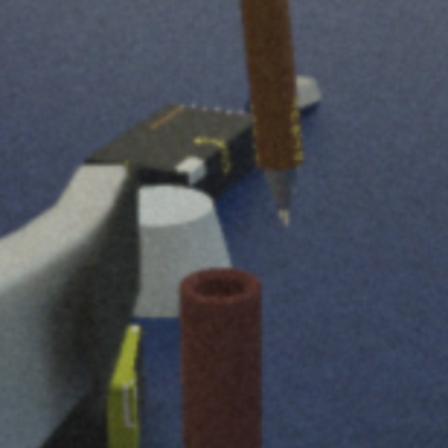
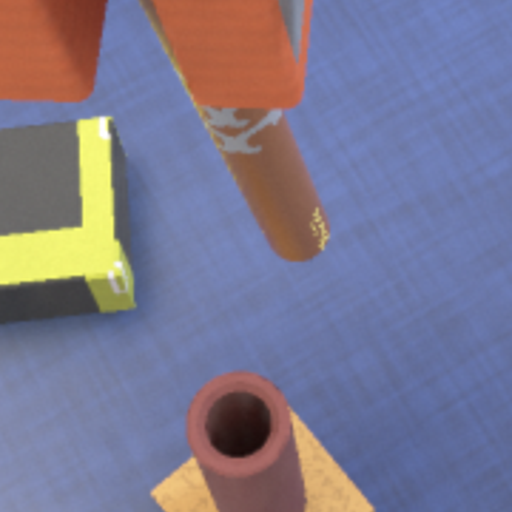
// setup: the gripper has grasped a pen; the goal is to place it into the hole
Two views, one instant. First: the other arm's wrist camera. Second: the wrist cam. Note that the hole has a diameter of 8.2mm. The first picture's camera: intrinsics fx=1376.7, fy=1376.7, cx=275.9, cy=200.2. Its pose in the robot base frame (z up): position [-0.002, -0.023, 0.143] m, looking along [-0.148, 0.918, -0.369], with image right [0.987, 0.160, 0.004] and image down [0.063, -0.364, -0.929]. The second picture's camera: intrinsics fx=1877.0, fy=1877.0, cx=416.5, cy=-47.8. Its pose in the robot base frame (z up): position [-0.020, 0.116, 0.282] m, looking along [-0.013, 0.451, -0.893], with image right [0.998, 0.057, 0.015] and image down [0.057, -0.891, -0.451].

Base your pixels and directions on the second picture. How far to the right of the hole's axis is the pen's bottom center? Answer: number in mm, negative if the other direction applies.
12.7
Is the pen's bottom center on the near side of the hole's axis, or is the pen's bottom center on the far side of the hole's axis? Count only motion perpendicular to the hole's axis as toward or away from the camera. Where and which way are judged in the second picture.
Far side
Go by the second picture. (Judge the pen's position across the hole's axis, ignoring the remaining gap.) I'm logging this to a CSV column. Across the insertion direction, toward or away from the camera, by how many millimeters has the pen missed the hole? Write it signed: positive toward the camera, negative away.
-17.9
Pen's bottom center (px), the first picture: [286, 224]
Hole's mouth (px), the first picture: [220, 283]
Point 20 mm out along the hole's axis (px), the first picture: [218, 162]
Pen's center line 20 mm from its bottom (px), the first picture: [275, 111]
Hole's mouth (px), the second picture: [238, 422]
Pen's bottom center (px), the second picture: [310, 256]
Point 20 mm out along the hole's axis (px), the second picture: [225, 382]
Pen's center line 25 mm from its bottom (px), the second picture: [281, 195]
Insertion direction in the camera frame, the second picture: [-0.01, 0.45, 0.89]
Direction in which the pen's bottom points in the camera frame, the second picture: [0.08, 0.42, 0.90]
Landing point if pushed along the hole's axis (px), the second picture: [311, 261]
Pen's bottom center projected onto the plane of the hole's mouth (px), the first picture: [286, 234]
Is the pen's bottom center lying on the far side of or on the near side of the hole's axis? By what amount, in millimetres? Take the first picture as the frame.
19.2 mm to the far side
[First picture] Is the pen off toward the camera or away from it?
away
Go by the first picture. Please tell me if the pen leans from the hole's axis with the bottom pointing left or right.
Right
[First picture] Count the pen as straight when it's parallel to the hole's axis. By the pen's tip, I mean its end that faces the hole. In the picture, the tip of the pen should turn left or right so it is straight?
left
